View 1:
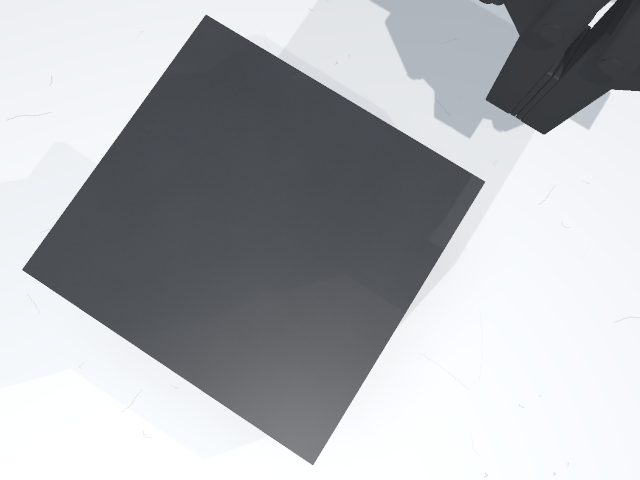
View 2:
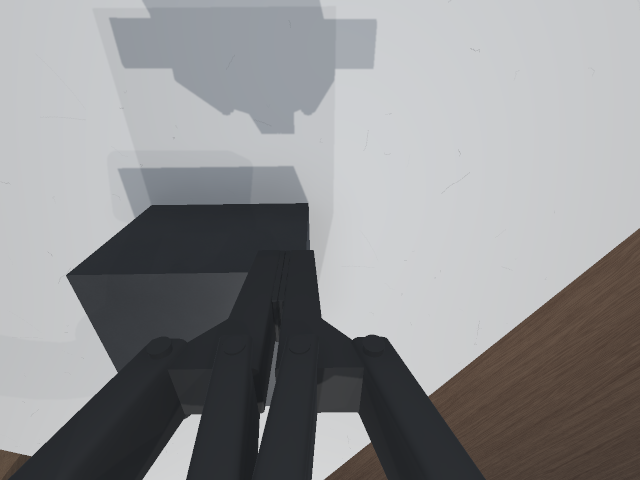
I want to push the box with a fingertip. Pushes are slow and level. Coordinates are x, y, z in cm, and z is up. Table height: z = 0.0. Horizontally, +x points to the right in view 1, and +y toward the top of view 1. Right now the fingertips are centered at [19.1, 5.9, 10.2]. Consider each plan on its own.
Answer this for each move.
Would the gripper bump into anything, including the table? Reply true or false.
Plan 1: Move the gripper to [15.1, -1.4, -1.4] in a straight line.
true
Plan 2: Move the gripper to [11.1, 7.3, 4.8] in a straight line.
true
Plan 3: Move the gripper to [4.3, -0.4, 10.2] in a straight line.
false
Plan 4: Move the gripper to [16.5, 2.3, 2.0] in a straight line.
true
